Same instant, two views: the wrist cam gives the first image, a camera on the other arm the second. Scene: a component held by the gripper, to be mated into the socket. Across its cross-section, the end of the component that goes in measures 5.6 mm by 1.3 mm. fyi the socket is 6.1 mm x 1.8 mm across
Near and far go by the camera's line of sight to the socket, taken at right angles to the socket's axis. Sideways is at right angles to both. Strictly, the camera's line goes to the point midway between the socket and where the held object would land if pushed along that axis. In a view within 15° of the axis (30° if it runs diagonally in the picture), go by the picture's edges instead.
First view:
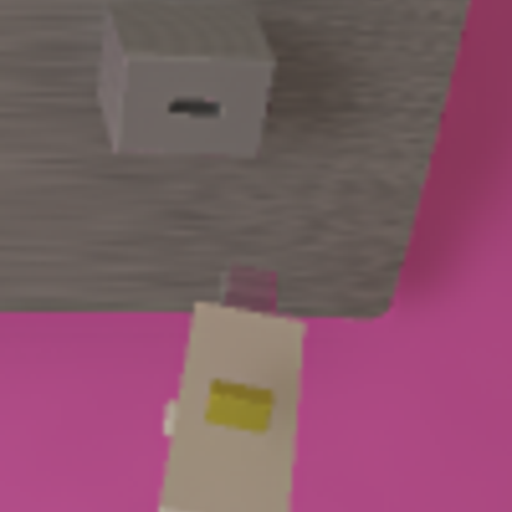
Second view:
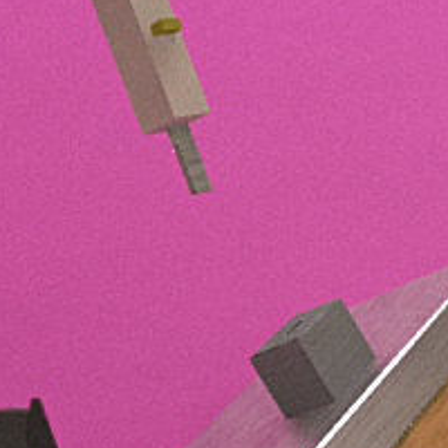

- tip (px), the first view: (252, 272)
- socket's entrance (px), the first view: (194, 108)
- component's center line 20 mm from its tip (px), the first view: (236, 393)
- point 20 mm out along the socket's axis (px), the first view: (229, 203)
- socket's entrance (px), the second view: (294, 326)
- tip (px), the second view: (203, 192)
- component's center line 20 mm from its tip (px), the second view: (163, 88)
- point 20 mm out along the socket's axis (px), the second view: (238, 236)
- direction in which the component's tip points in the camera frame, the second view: [0.35, 0.93, 0.10]
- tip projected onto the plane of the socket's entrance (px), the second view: (287, 330)
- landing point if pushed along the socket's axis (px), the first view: (197, 118)

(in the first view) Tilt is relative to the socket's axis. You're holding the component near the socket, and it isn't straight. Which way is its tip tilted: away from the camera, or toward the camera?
away

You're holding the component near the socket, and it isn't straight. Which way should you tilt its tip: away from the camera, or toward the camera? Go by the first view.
toward

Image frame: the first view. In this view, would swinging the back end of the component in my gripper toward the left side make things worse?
Yes

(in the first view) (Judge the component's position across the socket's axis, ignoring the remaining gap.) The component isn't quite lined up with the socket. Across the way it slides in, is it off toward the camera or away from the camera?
away
